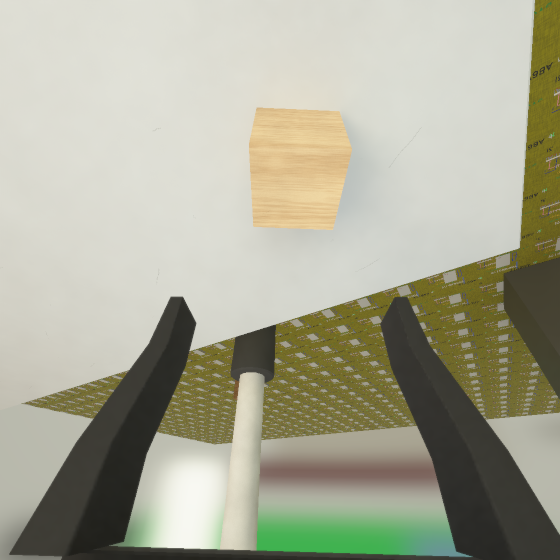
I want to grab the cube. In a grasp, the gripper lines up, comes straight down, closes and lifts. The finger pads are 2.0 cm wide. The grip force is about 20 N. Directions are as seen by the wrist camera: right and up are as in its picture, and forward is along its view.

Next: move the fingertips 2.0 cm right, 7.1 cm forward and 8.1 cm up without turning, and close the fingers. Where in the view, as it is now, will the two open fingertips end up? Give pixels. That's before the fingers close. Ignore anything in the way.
(255, 178) and (374, 177)

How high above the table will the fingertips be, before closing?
4.6 cm

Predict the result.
A finger hits the cube on the way in.

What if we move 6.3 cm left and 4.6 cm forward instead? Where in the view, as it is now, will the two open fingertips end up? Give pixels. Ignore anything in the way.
(108, 301) and (243, 302)

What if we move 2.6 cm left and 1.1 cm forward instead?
(139, 308) and (317, 309)
